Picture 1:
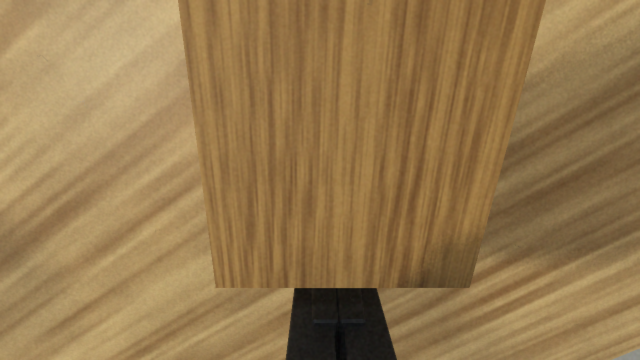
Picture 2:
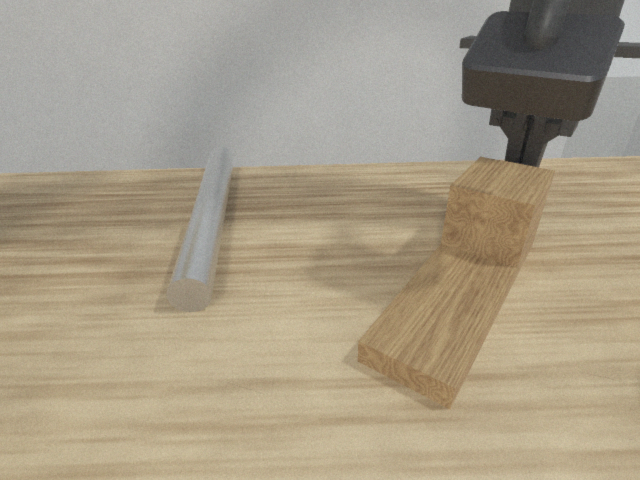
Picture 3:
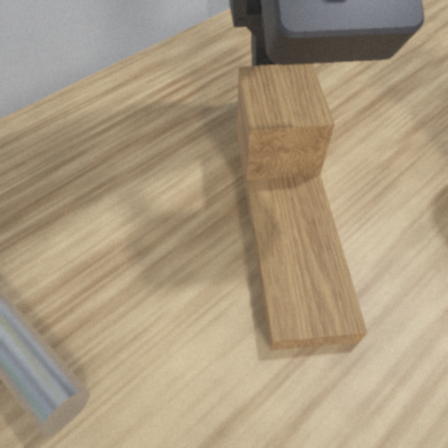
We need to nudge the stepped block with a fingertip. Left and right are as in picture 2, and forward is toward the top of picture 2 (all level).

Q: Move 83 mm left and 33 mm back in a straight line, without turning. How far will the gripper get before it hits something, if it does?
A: About 16 mm
